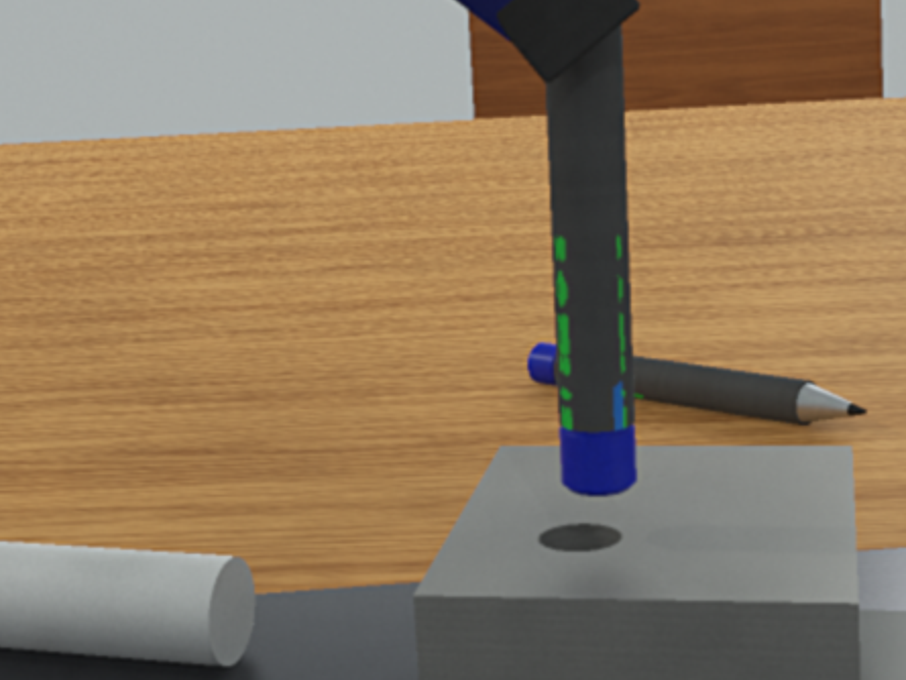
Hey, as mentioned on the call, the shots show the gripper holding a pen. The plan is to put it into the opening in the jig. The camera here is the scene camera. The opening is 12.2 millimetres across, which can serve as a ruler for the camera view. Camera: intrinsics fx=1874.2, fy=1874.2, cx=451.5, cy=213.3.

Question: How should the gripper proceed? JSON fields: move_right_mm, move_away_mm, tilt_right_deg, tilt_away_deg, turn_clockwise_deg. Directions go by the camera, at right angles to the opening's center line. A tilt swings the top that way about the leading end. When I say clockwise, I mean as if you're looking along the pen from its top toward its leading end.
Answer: {"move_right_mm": -3.1, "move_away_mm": -0.2, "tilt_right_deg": -1, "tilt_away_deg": 1, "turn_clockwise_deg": 0}

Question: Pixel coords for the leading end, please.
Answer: (599, 486)

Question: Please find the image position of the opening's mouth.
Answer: (580, 537)

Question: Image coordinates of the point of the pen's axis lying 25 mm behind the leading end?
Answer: (593, 317)

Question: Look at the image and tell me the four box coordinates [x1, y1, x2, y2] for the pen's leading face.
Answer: [568, 477, 630, 496]

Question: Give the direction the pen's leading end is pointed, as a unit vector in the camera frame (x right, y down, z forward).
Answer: [0.05, 0.98, 0.17]

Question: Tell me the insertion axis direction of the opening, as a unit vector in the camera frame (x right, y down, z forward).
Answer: [0.06, 0.99, 0.16]

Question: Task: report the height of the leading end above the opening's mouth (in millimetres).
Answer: 7.4

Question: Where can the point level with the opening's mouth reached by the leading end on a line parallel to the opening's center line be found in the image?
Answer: (601, 536)

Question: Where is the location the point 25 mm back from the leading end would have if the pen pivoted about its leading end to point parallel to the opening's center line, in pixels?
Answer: (591, 316)
